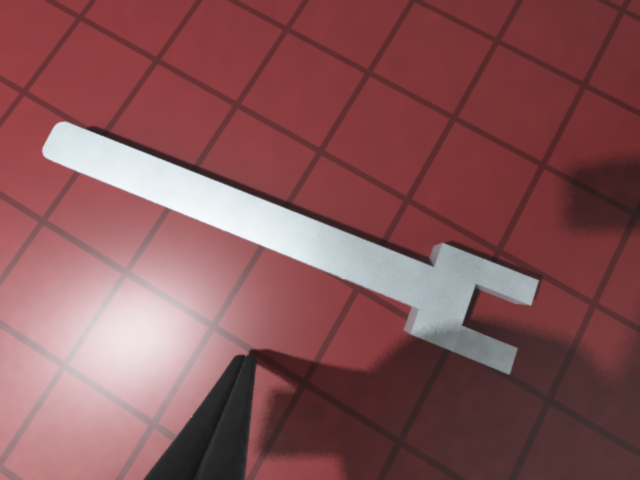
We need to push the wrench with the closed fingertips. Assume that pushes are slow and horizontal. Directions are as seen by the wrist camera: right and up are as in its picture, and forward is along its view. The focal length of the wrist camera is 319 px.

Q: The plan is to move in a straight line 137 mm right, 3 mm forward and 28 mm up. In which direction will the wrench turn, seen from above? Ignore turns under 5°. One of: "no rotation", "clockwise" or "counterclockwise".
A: counterclockwise
